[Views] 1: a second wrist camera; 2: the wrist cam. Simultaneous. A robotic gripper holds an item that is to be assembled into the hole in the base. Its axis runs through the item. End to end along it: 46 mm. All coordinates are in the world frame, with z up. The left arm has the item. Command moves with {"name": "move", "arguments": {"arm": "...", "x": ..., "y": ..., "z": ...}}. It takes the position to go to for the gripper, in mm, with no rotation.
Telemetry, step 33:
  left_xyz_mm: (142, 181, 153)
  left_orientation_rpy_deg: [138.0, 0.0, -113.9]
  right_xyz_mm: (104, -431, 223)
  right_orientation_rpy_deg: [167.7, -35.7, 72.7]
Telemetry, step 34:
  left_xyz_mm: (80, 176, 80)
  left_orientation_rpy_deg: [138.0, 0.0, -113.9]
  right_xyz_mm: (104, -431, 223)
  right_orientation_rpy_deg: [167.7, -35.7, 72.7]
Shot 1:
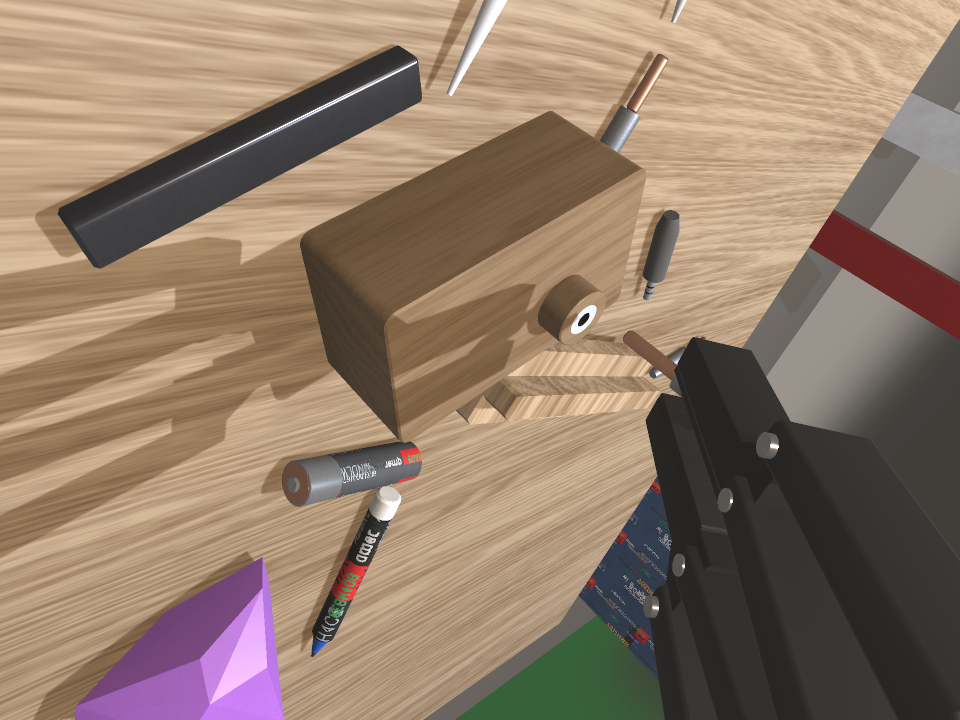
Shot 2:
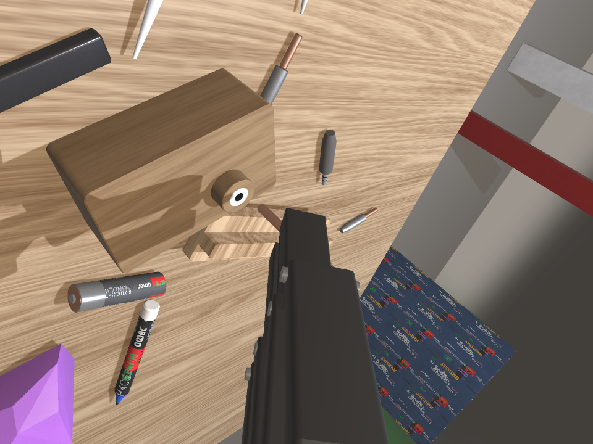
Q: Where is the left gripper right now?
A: (80, 176, 80)
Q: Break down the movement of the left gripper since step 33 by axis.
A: (-62, -5, -73)
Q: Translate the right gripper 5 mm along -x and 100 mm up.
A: {"name": "move", "arguments": {"arm": "right", "x": 99, "y": -431, "z": 323}}
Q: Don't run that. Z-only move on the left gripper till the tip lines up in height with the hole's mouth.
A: {"name": "move", "arguments": {"arm": "left", "x": 80, "y": 176, "z": 67}}
